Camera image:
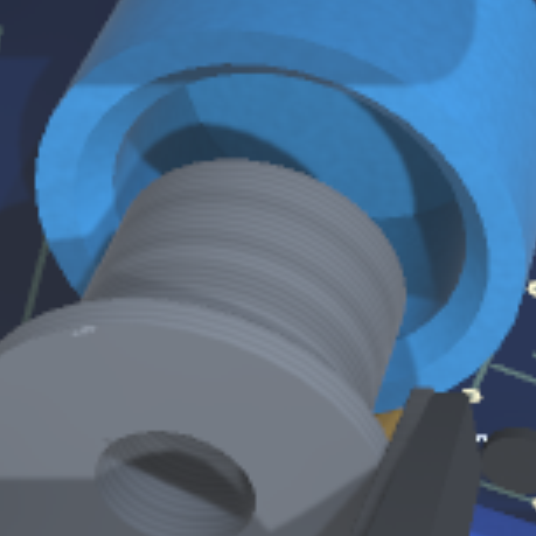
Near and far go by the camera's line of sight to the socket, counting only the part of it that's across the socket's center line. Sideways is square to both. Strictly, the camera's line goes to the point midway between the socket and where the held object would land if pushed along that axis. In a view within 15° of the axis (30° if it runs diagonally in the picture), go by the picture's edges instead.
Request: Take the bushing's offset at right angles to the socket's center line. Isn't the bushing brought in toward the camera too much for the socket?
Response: No
